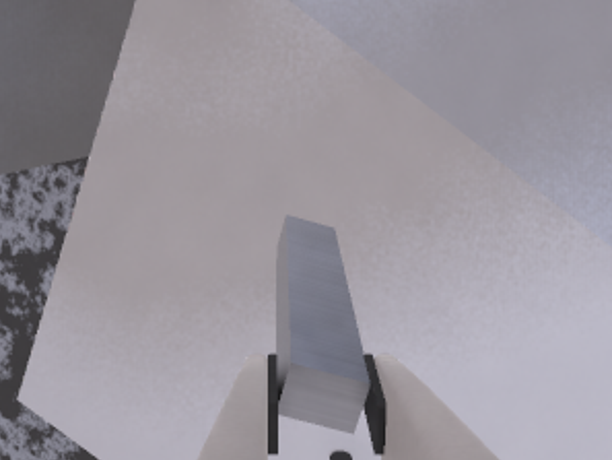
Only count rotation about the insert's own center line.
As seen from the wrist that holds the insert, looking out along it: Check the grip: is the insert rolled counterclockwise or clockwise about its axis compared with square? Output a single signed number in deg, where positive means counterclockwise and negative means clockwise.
-15
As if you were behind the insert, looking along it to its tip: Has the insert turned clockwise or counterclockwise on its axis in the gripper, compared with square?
clockwise
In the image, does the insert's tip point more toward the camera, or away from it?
away
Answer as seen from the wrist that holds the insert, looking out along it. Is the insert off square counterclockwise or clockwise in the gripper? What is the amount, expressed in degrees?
15° clockwise
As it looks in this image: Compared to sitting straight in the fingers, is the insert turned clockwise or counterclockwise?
clockwise
